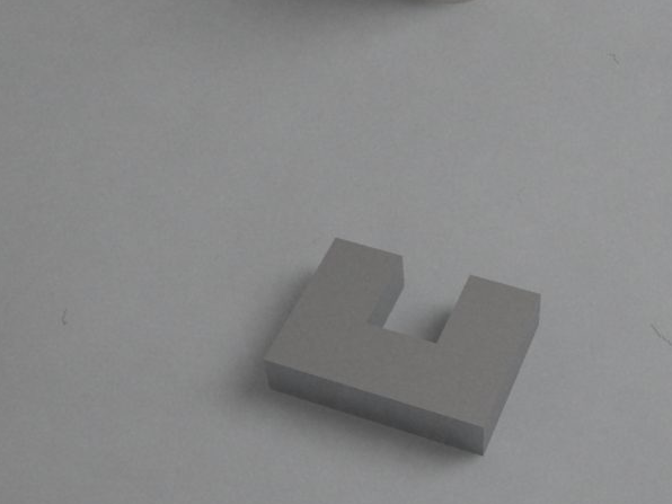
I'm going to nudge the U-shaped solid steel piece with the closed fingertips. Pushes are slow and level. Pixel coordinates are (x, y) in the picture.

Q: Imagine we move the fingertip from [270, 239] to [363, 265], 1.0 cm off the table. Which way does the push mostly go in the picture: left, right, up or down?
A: right

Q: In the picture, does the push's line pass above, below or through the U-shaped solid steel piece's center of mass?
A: Above it

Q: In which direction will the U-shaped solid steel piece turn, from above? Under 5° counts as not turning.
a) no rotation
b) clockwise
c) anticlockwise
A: b
